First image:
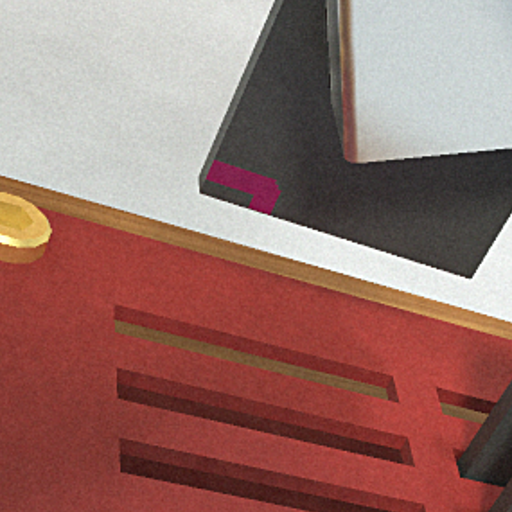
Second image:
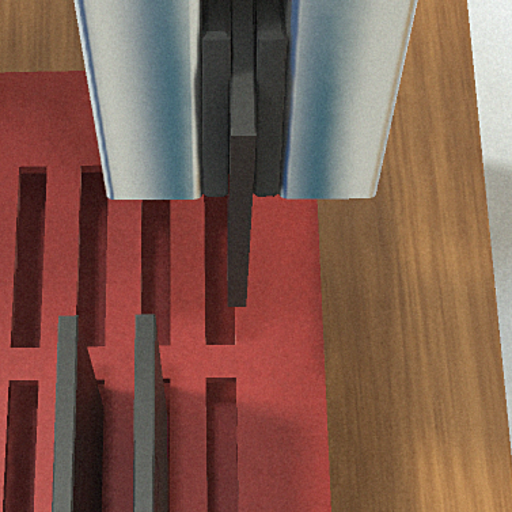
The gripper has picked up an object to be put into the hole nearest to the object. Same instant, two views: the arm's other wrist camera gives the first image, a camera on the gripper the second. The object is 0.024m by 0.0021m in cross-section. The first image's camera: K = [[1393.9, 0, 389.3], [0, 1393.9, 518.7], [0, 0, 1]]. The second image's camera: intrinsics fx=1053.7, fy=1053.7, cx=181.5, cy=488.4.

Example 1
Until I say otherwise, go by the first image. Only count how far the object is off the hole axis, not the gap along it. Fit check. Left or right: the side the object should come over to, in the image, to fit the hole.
Left
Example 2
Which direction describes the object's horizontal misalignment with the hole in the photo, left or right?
Right
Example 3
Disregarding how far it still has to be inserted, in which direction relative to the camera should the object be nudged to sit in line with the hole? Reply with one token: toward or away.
toward
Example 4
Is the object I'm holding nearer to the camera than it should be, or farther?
It's farther than it should be.
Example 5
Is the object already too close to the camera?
No
